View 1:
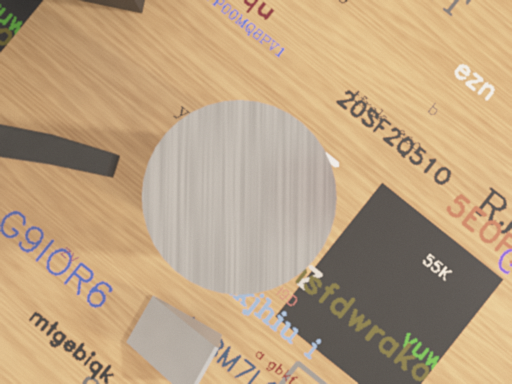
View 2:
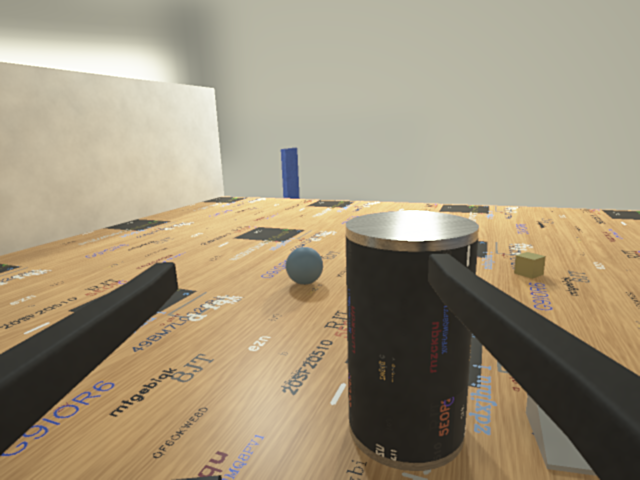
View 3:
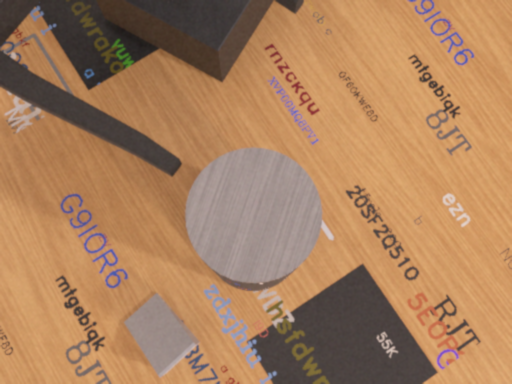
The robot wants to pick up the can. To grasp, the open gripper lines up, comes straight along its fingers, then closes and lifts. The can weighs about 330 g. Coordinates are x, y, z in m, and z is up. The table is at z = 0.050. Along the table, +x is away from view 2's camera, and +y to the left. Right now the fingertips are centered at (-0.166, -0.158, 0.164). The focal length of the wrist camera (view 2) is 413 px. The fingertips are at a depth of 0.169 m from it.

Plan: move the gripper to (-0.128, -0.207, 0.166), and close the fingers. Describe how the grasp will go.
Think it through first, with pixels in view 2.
Open fingertips: (300, 242) and (508, 236)
Their height above the table: 0.116 m
Way in: clear.
The fingers overlap it by 0.025 m from their tips.
Width at the pads: 0.063 m
Once gripped, the pads press on it about 20° from head-on.
Weight: about 330 g
Center of mass: (407, 331)
The pads can hold that.
Answer: It's held firmly, and lifts cleanly.

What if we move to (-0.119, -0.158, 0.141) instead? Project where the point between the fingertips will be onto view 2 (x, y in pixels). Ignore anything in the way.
(307, 282)

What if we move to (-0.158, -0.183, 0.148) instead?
(363, 299)
